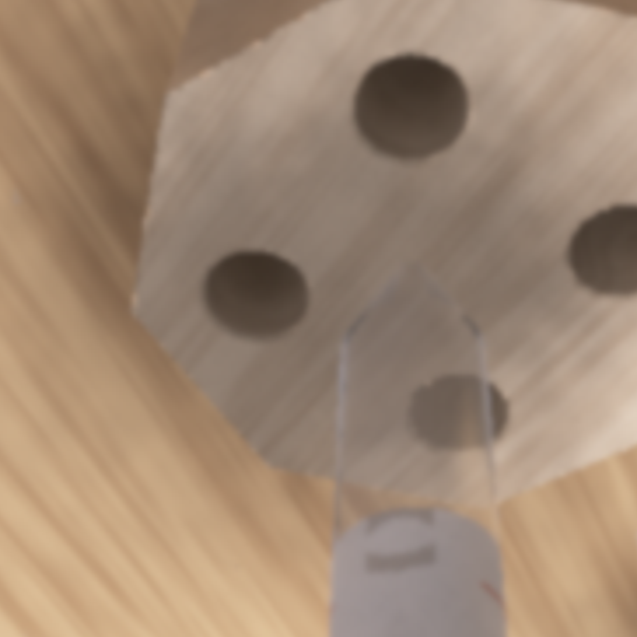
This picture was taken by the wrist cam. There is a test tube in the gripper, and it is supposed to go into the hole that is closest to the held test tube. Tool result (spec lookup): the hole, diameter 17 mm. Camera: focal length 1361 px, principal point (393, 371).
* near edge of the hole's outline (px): (411, 55)
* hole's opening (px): (411, 110)
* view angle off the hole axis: 27.2°
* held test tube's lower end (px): (411, 274)
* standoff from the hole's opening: 42 mm
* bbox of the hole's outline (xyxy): [352, 55, 470, 161]
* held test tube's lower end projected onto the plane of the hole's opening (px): (412, 110)
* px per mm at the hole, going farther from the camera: 6.3
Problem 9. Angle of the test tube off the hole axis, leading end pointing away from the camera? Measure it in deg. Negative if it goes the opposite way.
-4.1
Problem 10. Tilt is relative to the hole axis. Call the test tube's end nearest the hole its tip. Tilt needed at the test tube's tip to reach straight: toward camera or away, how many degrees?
Away, 4.1°
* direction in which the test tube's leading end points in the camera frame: [0.00, -0.67, 0.74]
